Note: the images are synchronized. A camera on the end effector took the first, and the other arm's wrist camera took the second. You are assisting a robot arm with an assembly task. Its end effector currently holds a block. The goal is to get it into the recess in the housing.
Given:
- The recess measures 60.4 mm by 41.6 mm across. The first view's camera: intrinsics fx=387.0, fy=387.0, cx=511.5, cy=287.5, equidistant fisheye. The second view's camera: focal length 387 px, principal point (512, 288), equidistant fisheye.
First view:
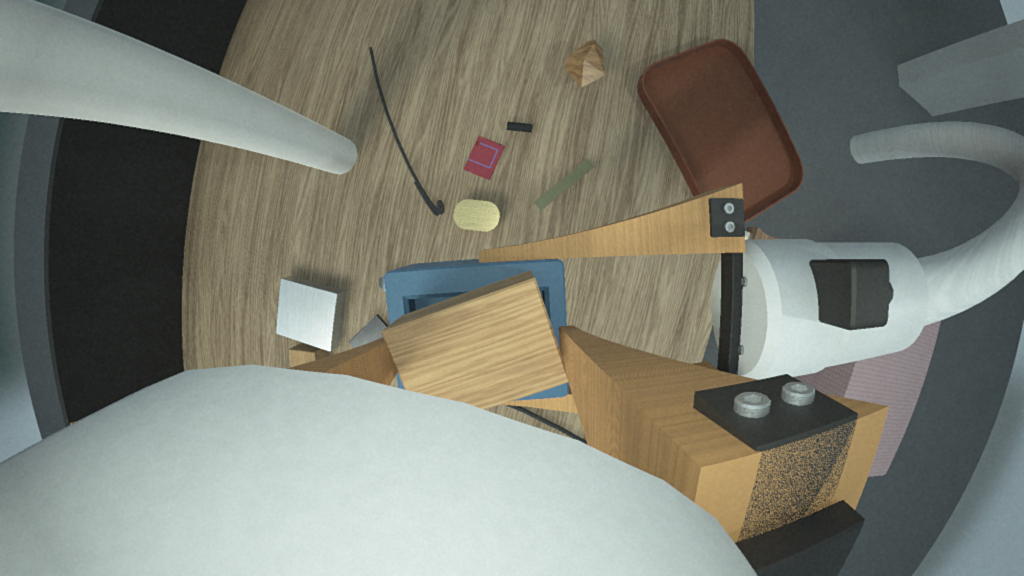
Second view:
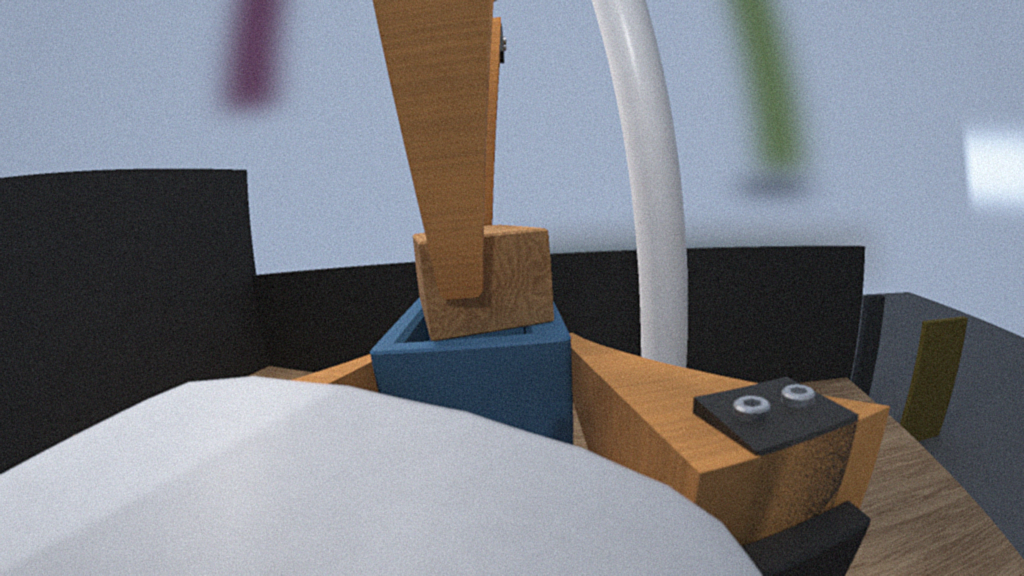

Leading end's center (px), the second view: (476, 311)
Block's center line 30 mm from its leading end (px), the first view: (475, 357)
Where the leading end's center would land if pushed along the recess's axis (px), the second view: (476, 312)
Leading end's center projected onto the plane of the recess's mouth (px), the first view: (481, 336)
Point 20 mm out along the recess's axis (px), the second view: (464, 262)
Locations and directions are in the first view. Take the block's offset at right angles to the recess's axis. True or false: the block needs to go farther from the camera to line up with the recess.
True
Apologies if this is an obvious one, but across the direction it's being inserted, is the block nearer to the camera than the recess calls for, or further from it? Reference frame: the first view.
nearer
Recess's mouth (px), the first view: (478, 342)
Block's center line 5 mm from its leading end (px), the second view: (475, 298)
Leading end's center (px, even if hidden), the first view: (481, 336)
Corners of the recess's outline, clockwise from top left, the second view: (433, 298), (520, 291), (526, 332), (400, 341)
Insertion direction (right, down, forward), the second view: [0.08, 0.98, 0.21]
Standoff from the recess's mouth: 0.6 mm
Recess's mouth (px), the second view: (470, 312)
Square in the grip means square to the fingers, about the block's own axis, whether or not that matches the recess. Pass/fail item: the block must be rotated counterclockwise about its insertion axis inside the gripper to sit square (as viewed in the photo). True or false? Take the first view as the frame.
False
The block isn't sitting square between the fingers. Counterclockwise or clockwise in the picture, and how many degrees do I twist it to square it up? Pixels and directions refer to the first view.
Clockwise, 16°
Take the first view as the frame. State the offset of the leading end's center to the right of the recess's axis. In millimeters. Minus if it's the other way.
0.4
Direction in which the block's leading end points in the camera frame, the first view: [-0.01, -0.13, 0.99]
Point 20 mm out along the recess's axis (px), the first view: (474, 355)
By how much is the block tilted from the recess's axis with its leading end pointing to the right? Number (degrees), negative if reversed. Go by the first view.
0
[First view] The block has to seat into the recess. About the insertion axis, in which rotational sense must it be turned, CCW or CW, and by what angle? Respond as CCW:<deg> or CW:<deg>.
CW:16
